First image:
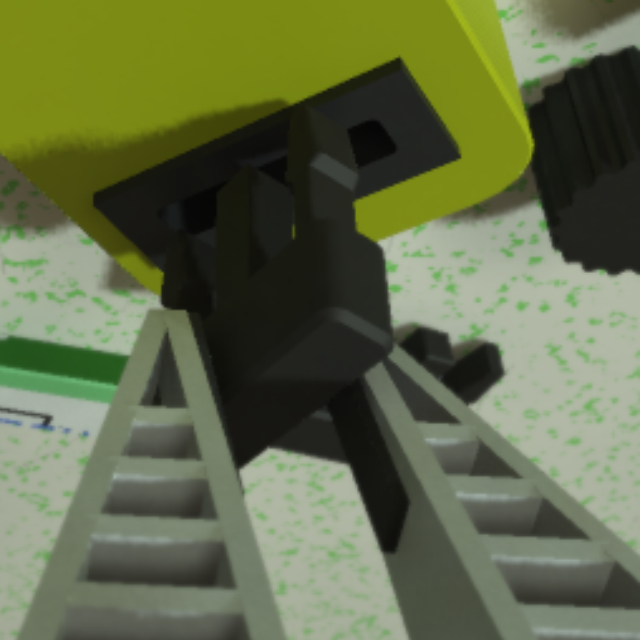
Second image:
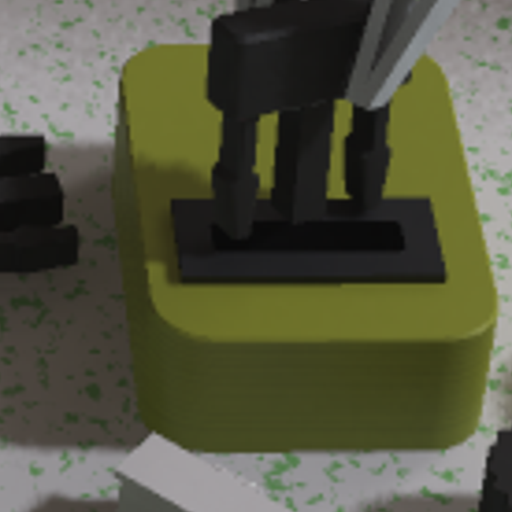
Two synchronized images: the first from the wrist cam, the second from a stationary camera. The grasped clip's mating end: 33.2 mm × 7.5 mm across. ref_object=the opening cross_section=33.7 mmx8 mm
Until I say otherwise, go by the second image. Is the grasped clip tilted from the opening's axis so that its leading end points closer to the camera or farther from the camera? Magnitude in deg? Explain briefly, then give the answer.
Leading end at (297, 213)
30 mm back along its center line: (310, 64)
If it were straight, that would be at (312, 83)
The difference has a component of 21.3 px farther from the camera
At about 3.66 px/mm, that's 21.3 / 3.66 = 5.8 mm
Its tail end leans asin(5.8 / 30) = 11° that way, so its leading end points closer to the camera
Answer: closer, 11 degrees
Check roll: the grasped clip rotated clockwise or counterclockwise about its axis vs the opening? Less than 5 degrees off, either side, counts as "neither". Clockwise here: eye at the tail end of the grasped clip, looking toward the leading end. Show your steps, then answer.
Across its leading end, its midline runs from (223, 229) to (370, 197)
Matched to the opening, that would run from (212, 212) to (382, 214)
So it's rolled about 23° counterclockwise
Answer: counterclockwise
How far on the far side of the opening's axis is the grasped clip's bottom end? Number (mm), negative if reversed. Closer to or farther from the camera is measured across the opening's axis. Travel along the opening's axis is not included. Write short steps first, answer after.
The second image: leading end at (297, 213), opening at (307, 236)
The first image: leading end at (253, 189), opening at (273, 182)
Let g be the gap along the axis, d the offset away from the second image's camera, and s the offset to the right in the second image
s ≈ -2.2 mm
In the second image it looks 3.8 mm out along the axis: 0.75 g + 0.67 d = 3.8
In the first image it looks 0.5 mm out along the axis: 0.77 g - 0.63 d - 0.12 s = 0.5
Solving: g = 2.6 mm, d = 2.8 mm
Answer: 2.8
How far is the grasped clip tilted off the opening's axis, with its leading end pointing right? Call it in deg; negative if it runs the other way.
1
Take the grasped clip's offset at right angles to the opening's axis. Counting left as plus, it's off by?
2.2 mm
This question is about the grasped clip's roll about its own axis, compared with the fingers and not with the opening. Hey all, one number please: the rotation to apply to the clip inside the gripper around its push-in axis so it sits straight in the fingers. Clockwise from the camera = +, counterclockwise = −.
-27°
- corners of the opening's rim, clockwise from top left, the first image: (153, 212), (376, 116), (400, 150), (181, 240)
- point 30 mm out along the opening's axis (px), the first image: (296, 364)
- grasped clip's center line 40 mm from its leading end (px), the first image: (257, 411)
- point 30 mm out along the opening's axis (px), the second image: (323, 107)
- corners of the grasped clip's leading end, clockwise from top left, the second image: (212, 219), (359, 187), (381, 207), (234, 240)
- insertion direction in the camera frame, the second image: [0.01, 0.79, 0.62]
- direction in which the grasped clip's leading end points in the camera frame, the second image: [-0.01, 0.89, 0.45]
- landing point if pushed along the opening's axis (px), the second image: (296, 224)
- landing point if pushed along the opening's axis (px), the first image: (251, 174)
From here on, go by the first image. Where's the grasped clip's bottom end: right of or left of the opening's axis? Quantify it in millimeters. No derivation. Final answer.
left, 2.7 mm
